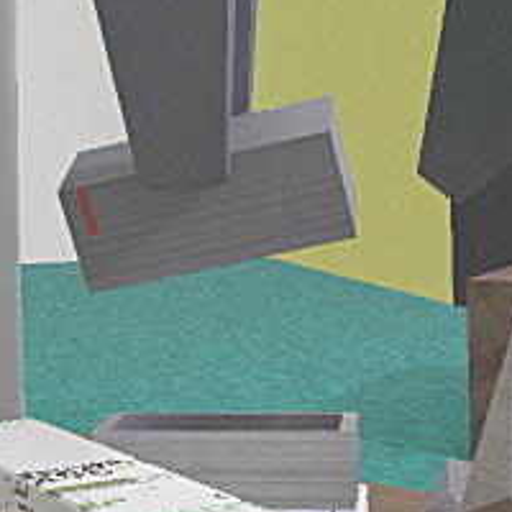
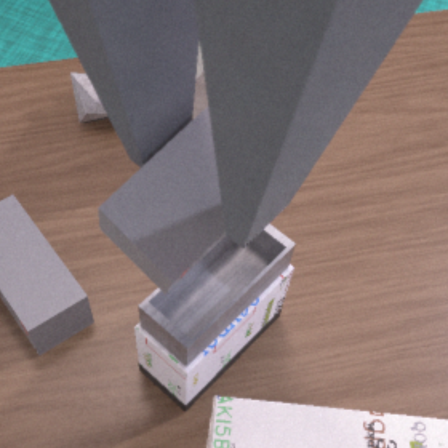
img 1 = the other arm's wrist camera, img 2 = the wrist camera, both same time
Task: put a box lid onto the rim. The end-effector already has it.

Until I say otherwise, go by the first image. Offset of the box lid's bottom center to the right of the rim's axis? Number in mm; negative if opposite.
0
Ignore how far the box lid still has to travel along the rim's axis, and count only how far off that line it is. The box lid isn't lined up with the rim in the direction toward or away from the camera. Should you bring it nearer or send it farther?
Nearer
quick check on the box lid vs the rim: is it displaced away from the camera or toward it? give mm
away from the camera, 7 mm
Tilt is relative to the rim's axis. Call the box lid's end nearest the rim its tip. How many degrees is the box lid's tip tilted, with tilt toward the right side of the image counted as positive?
13°
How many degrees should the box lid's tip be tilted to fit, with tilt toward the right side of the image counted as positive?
-13°
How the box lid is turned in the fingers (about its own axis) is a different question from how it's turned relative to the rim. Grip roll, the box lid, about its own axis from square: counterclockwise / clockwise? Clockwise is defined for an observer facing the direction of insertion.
Clockwise
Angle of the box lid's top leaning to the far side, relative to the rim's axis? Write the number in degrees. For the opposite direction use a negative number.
-17
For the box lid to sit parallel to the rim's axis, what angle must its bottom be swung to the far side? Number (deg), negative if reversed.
-17
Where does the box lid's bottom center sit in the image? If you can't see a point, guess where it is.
(225, 243)
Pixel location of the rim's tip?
(228, 422)
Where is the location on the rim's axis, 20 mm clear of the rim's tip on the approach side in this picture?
(225, 320)
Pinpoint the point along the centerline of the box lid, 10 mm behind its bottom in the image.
(213, 197)
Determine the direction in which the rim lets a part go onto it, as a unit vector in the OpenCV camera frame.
[0.03, 1.00, 0.03]
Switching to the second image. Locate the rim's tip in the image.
(219, 273)
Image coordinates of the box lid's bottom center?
(204, 192)
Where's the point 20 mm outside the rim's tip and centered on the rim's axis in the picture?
(223, 238)
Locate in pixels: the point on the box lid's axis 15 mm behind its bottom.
(213, 175)
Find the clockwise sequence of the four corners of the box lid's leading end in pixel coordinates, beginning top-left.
(99, 229), (242, 95), (304, 158), (165, 295)
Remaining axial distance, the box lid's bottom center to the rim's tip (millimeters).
35 mm
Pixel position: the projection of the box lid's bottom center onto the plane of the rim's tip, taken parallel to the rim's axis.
(200, 260)
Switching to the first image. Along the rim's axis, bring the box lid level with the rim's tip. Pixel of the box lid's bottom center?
(230, 415)
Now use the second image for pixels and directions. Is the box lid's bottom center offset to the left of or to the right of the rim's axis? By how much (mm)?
Left, 6 mm
